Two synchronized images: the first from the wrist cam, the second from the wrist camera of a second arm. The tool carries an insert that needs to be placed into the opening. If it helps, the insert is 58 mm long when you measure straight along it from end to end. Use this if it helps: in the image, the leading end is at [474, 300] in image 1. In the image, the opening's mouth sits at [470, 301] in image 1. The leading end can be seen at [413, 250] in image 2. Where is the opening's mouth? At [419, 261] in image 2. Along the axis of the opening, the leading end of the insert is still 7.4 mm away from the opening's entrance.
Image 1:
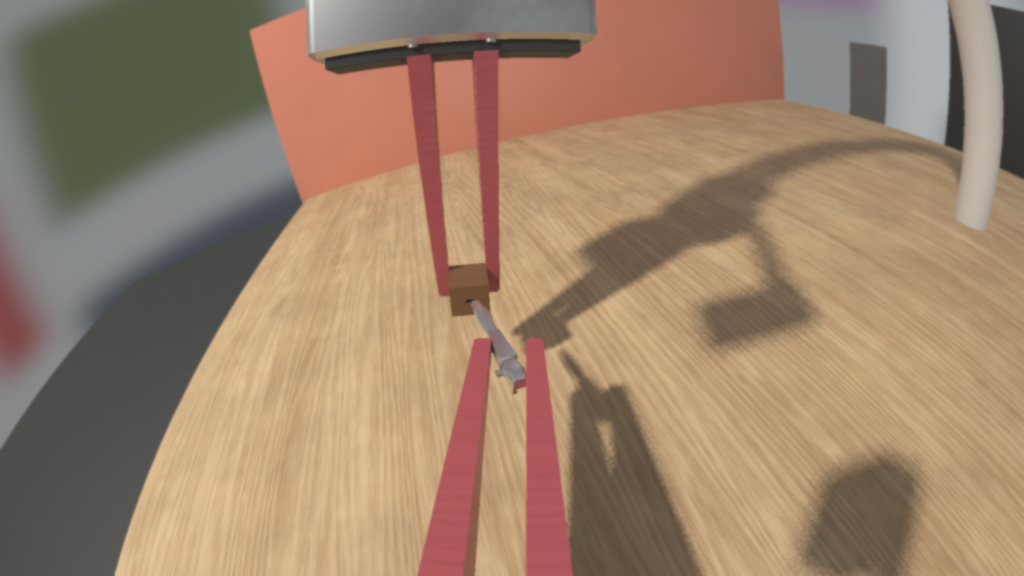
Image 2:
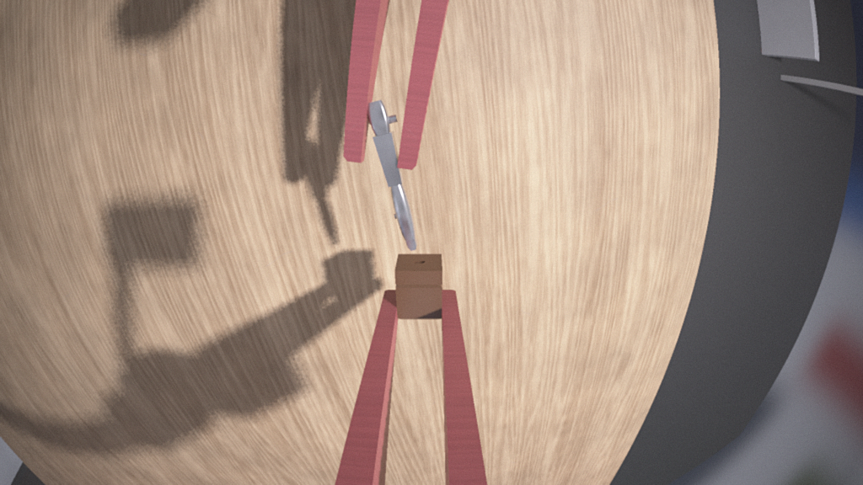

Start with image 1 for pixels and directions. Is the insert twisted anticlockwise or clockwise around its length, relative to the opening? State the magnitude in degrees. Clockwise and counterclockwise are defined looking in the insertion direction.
Unclear from this view: probably between 20 deg clockwise and 11 deg anticlockwise. A closer look or another angle would help.
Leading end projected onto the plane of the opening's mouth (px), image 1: [473, 292]
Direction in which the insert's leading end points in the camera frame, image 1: [-0.34, -0.46, 0.82]
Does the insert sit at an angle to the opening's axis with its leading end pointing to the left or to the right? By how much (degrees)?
Left, 12 deg
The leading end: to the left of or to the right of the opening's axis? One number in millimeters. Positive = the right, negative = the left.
2.1
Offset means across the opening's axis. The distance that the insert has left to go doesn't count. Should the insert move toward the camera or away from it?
away
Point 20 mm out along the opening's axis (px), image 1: [472, 325]
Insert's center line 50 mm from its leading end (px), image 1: [512, 369]
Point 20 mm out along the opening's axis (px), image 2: [418, 215]
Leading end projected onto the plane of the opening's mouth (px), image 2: [413, 266]
